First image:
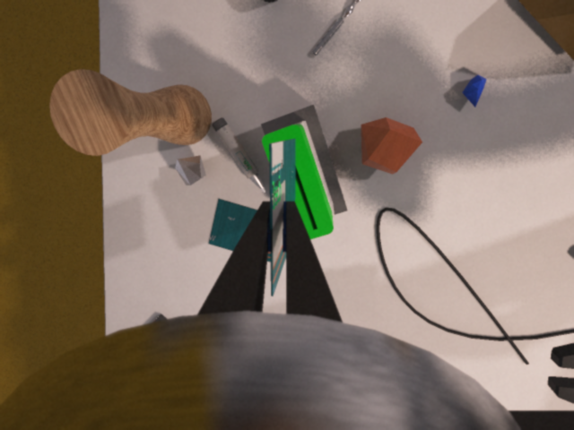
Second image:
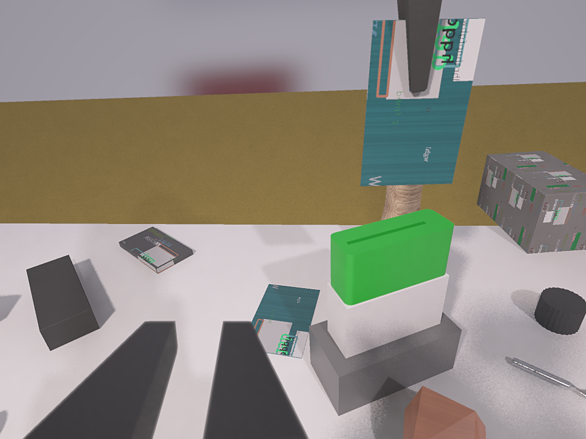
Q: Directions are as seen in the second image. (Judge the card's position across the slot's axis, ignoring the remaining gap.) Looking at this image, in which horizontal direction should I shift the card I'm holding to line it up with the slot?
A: To the left.

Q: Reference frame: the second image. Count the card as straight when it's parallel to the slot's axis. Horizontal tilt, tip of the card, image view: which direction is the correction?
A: Right

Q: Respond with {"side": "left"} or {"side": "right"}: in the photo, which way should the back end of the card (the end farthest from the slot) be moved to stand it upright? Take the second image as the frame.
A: {"side": "left"}

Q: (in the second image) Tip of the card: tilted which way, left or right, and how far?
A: 2° to the left

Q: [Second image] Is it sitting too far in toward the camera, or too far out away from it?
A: Too far out away from it

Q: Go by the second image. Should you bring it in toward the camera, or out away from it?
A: In toward the camera

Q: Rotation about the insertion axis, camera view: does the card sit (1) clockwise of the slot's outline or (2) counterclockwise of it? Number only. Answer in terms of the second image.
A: 1

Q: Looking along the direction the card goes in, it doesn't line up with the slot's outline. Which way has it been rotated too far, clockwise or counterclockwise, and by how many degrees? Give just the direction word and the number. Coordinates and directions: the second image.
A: clockwise 19
